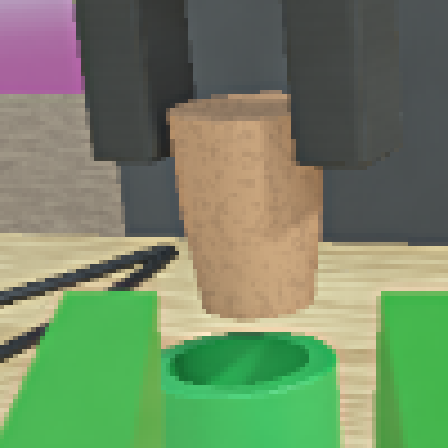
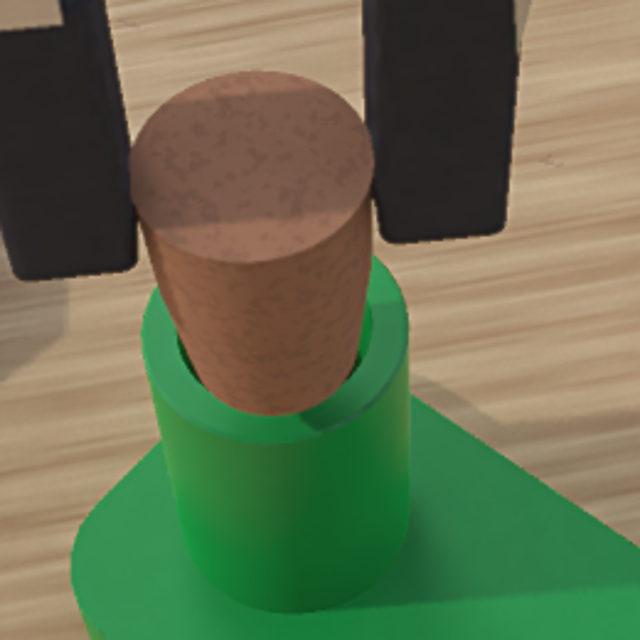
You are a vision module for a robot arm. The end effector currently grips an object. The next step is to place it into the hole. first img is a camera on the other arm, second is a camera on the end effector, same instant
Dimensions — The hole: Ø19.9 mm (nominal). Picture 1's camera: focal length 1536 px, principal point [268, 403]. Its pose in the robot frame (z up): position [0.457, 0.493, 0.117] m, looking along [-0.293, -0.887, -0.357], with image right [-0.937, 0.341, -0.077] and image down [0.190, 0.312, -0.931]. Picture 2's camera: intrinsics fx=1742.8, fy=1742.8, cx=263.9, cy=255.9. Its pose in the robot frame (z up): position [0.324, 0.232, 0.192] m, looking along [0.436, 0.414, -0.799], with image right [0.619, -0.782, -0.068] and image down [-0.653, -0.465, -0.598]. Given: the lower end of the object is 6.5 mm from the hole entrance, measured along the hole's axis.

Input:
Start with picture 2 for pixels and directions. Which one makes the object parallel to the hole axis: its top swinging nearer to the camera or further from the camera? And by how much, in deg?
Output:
0 degrees
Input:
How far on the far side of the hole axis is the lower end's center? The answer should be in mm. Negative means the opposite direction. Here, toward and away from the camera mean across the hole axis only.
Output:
-7
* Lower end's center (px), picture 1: [258, 301]
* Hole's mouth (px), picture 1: [238, 361]
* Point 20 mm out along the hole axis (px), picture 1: [226, 220]
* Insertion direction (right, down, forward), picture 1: [0.08, 0.93, 0.36]
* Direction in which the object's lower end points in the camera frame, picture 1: [0.07, 0.93, 0.36]
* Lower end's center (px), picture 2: [274, 344]
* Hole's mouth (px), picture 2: [274, 325]
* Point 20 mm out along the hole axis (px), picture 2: [260, 202]
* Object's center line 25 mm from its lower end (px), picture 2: [252, 180]
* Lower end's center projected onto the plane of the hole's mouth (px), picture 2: [278, 381]
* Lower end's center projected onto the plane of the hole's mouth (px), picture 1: [261, 345]
